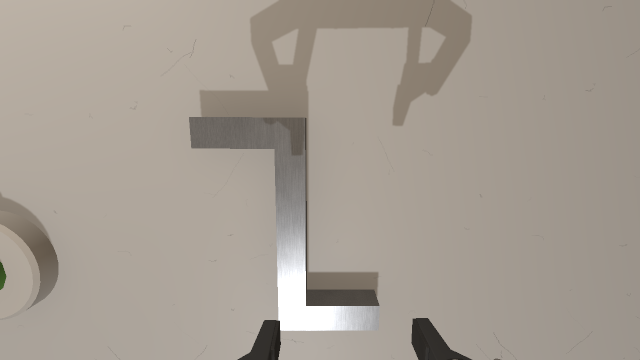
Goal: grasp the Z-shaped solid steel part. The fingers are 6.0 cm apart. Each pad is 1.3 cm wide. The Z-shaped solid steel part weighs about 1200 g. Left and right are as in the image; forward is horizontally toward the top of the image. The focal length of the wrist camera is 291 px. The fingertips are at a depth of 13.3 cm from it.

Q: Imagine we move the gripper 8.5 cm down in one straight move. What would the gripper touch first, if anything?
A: Nothing

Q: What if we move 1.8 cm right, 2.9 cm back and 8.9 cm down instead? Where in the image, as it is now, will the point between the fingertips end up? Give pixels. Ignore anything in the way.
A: (357, 283)

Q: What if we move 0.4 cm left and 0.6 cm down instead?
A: (336, 323)
